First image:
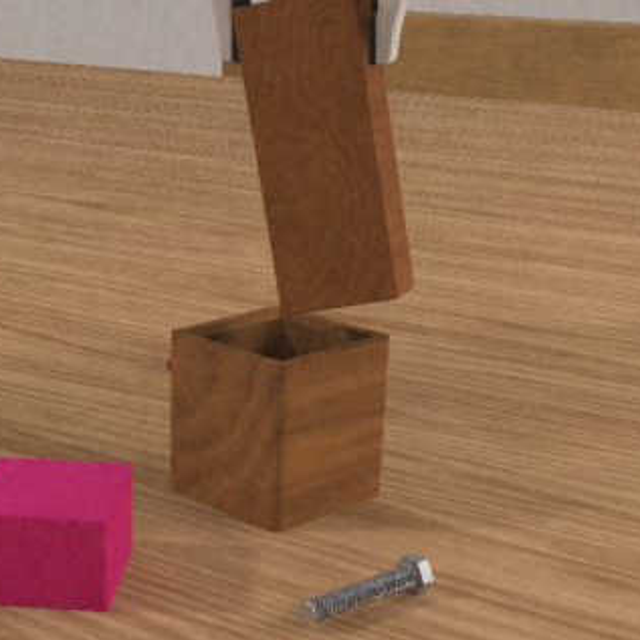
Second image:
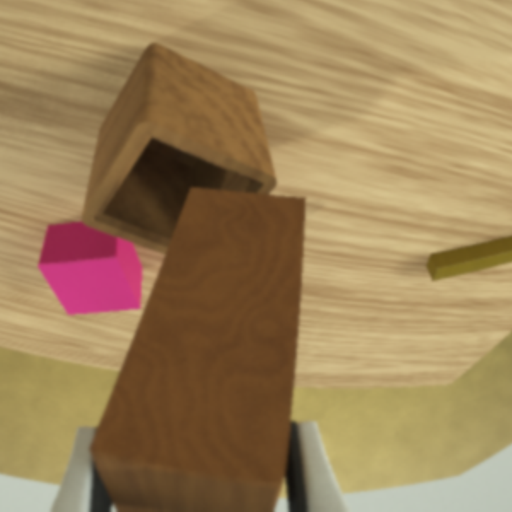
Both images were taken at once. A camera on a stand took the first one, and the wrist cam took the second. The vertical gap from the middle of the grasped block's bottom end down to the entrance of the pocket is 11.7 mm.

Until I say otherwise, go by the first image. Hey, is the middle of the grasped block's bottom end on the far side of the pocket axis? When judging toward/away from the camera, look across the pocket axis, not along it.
No
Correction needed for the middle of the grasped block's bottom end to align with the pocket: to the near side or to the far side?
Far side
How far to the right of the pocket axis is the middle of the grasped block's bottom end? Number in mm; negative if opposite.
19.0
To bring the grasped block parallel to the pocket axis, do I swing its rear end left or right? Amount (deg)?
Right, 11°
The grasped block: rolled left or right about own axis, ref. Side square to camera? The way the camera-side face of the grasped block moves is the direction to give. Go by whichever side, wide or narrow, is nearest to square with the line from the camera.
Left
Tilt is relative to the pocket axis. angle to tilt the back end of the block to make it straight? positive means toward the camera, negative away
+10°
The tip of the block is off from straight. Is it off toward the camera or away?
toward
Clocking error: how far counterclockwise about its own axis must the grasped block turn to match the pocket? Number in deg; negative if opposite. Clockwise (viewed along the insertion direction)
-32
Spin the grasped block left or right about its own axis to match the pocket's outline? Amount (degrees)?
Left, 32°
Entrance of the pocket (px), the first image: [280, 333]
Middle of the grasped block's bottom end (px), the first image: [350, 301]
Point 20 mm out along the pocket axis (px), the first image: [282, 264]
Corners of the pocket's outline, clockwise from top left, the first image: [194, 331], [279, 311], [366, 335], [281, 358]
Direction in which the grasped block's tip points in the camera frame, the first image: [0.17, 0.97, 0.18]
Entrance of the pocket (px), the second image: [176, 203]
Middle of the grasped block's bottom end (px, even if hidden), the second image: [246, 235]
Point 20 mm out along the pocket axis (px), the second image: [176, 253]
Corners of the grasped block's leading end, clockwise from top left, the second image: [193, 188], [303, 197], [293, 277], [196, 267]
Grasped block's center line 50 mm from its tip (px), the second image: [216, 378]
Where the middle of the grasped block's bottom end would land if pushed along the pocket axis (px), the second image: [242, 207]
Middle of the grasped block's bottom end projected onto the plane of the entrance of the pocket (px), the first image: [347, 342]
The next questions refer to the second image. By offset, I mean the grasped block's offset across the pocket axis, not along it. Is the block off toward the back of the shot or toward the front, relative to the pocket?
Toward the back
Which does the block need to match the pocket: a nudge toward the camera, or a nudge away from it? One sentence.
It needs a nudge toward the camera.
